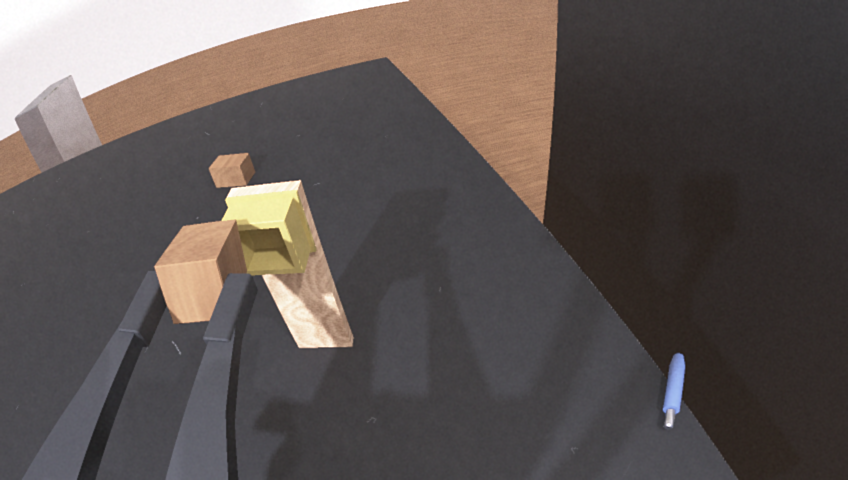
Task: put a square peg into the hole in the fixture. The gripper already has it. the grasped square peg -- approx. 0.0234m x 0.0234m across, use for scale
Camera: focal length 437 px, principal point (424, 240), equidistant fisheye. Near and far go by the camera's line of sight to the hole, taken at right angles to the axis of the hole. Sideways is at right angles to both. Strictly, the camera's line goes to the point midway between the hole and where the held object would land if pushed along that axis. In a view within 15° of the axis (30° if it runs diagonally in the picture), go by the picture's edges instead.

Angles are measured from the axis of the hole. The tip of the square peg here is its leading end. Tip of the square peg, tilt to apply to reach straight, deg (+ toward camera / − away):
22°
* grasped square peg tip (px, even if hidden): (215, 248)
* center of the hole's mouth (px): (262, 250)
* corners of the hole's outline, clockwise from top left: (228, 231), (278, 227), (295, 268), (247, 271)
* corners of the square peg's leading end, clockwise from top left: (184, 226), (235, 219), (246, 269), (197, 275)
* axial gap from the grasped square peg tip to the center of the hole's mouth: 6.9 mm
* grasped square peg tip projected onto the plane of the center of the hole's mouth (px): (220, 237)
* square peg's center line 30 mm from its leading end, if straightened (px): (190, 303)
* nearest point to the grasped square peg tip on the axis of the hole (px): (257, 262)
